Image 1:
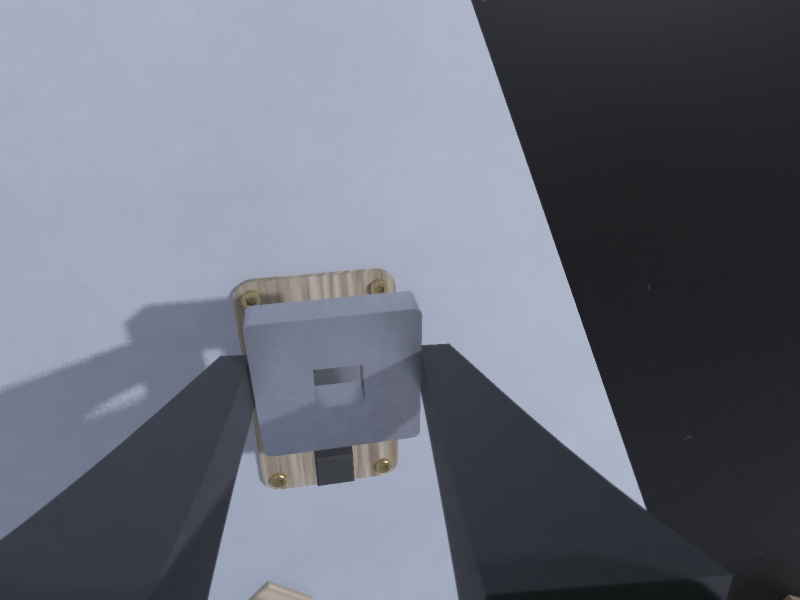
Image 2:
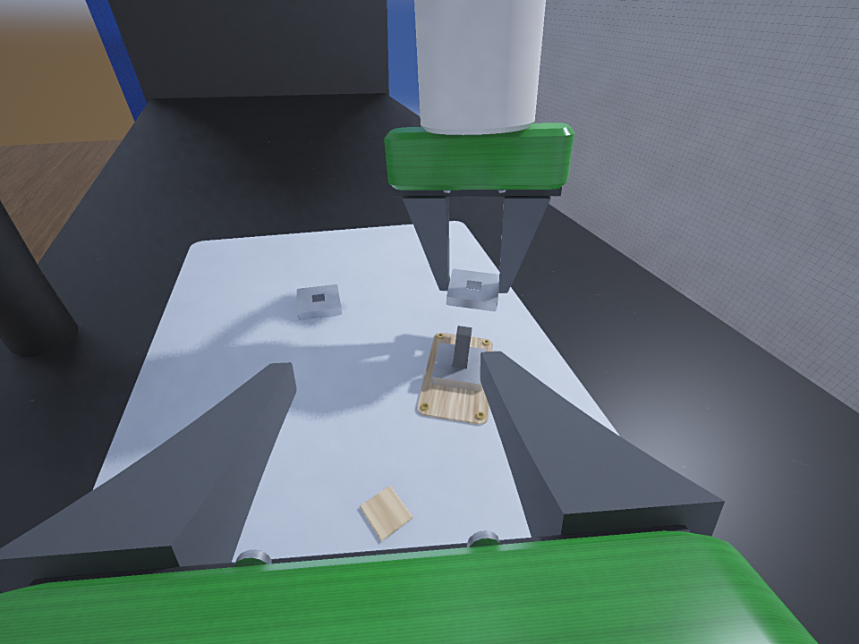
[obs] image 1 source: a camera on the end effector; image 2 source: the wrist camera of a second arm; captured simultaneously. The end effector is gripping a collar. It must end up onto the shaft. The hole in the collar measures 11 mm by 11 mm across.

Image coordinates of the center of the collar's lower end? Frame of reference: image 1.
(336, 365)
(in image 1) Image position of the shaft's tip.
(335, 471)
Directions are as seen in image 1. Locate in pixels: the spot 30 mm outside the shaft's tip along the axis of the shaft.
(346, 568)
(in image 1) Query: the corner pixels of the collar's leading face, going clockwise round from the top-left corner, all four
(243, 305), (414, 289), (413, 414), (265, 433)
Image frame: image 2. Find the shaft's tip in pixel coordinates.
(464, 330)
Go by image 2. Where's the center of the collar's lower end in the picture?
(472, 293)
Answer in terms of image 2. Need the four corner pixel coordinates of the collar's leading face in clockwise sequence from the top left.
(451, 276), (498, 282), (496, 312), (445, 305)
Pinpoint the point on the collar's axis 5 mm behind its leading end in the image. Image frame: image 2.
(473, 288)
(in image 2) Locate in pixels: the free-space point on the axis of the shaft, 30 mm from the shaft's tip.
(469, 295)
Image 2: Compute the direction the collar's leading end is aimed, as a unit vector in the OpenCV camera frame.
[-0.04, 0.74, 0.67]
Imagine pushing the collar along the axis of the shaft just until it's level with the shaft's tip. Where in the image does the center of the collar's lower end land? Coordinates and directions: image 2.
(472, 298)
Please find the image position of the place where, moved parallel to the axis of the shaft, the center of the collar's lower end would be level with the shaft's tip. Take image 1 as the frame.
(334, 353)
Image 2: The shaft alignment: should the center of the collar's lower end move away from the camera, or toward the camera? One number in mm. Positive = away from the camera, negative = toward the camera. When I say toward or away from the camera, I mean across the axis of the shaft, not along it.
-38.9
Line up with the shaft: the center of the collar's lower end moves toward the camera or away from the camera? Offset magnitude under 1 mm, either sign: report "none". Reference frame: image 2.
toward
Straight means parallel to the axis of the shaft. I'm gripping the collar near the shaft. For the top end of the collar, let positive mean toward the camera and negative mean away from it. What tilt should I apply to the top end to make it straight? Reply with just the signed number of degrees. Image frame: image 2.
-2
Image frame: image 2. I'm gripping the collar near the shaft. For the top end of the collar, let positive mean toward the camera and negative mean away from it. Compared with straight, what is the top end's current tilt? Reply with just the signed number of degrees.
2
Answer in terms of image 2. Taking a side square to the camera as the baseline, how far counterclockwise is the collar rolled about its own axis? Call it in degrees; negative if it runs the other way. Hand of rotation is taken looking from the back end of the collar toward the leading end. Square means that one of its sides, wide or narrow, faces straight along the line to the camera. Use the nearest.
0
